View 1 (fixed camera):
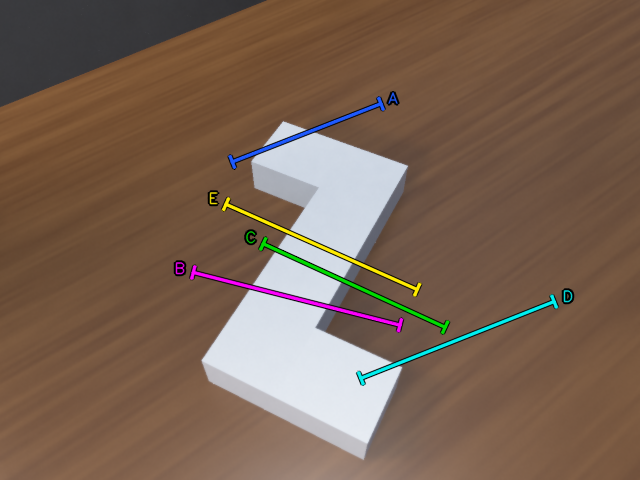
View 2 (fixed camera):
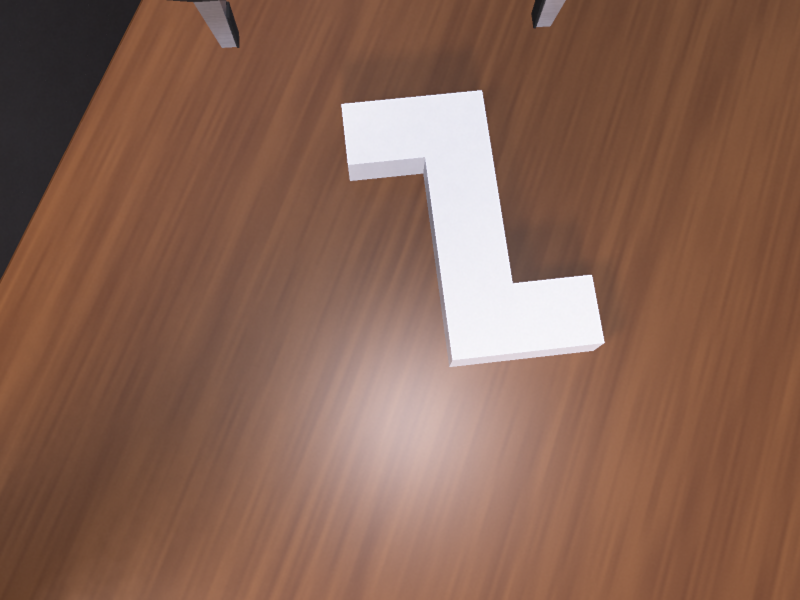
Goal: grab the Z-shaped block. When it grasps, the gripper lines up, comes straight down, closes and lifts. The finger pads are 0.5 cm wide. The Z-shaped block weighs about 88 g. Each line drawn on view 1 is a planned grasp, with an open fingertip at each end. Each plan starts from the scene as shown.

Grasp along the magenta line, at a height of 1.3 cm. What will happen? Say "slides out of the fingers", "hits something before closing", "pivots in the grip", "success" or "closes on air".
success

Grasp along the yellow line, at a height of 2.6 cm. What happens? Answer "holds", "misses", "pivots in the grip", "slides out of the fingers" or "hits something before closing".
misses

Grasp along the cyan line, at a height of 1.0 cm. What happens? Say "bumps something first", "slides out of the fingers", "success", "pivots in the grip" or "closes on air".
bumps something first

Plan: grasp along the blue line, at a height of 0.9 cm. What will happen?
A finger catches its edge, and pushes it aside.
